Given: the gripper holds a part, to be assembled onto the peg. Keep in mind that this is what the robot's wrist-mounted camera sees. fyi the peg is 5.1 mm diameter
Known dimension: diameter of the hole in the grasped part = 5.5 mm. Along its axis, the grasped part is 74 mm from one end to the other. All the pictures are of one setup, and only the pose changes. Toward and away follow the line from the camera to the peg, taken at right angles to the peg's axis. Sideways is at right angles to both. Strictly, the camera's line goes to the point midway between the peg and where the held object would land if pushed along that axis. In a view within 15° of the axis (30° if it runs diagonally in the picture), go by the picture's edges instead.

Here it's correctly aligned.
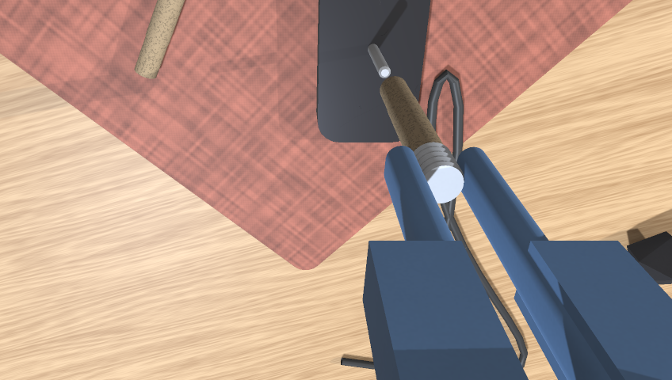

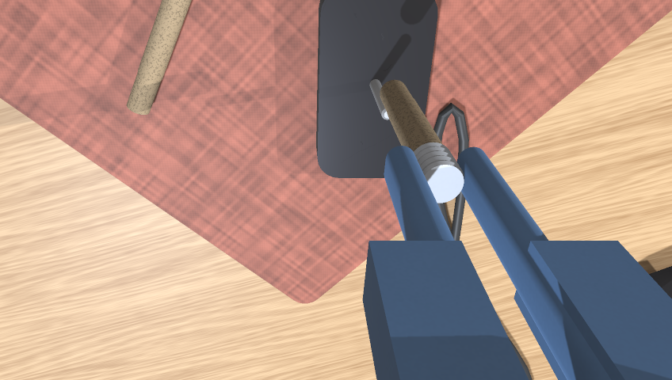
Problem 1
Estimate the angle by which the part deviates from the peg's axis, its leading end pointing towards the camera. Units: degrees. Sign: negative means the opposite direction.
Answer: -1

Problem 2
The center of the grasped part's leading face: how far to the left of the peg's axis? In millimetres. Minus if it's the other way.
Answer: -5

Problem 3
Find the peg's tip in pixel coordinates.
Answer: (388, 114)

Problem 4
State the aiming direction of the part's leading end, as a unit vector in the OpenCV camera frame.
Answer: [-0.08, -0.48, 0.87]

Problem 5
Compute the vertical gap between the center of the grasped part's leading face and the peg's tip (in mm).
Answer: 2 mm

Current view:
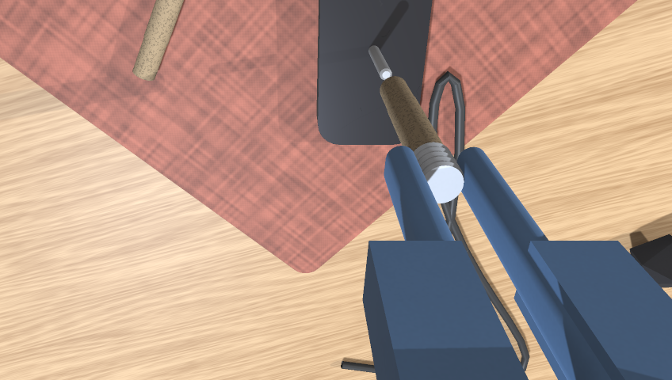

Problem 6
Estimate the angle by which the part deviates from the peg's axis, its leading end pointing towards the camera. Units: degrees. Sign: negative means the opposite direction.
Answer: 0

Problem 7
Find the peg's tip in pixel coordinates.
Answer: (386, 75)

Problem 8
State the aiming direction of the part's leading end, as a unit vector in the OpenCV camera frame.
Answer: [-0.08, -0.50, 0.86]

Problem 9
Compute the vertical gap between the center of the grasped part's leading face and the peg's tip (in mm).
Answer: 17 mm

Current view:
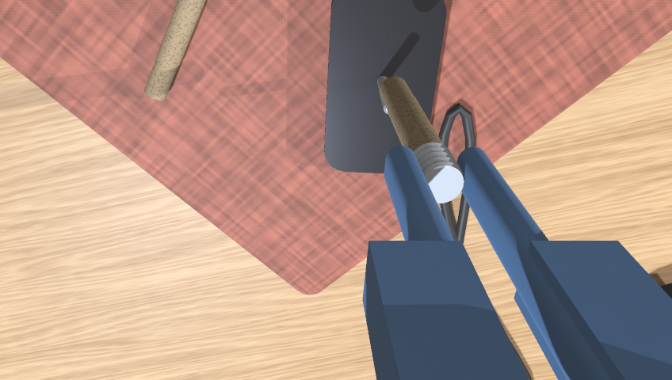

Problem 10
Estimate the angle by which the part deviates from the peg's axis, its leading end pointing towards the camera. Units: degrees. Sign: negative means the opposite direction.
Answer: 2

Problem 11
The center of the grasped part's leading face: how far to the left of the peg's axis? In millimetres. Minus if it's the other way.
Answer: -3

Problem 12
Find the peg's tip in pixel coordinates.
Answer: (389, 109)

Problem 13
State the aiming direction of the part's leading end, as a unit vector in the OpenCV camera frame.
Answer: [-0.08, -0.50, 0.86]

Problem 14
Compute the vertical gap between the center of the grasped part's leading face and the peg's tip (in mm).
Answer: 8 mm

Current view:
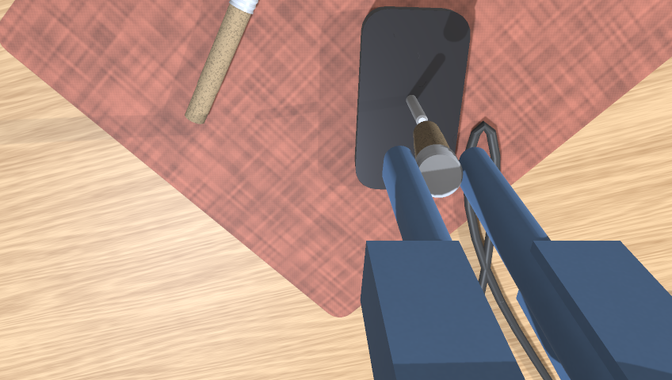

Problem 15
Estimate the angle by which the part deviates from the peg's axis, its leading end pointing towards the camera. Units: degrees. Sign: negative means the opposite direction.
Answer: -12

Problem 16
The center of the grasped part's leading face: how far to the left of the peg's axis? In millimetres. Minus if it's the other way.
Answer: 1

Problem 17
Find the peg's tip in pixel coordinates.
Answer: (422, 121)

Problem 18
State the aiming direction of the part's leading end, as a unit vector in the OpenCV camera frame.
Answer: [0.12, -0.25, 0.96]

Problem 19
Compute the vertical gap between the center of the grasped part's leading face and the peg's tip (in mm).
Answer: 20 mm

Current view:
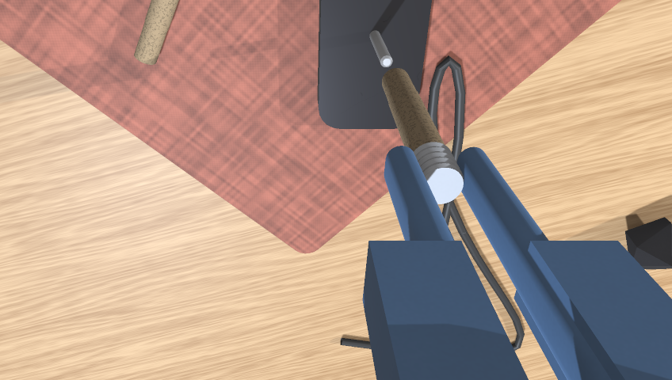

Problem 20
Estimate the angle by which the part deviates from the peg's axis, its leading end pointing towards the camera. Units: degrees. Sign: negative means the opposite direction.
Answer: 0

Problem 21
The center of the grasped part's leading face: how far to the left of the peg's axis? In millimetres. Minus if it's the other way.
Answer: 0

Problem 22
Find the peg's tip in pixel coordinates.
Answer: (386, 62)

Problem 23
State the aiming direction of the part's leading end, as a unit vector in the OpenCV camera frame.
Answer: [-0.07, -0.54, 0.84]

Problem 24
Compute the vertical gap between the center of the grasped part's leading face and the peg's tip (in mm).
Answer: 21 mm

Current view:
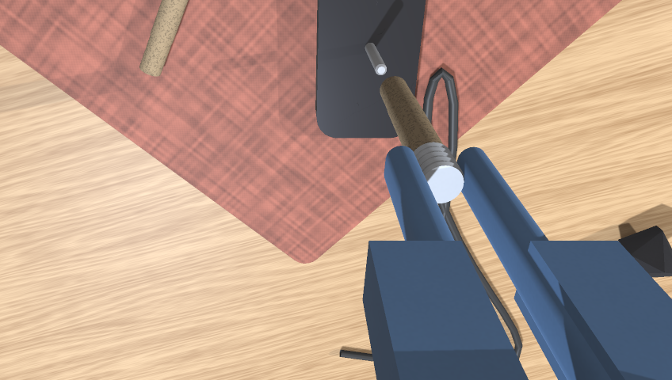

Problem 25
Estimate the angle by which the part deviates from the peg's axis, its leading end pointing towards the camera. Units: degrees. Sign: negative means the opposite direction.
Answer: 0

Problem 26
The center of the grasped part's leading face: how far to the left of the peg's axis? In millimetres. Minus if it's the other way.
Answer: -1

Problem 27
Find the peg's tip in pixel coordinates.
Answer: (381, 70)

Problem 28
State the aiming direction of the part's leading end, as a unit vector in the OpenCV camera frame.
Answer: [-0.08, -0.50, 0.86]

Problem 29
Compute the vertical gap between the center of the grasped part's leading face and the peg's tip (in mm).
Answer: 29 mm
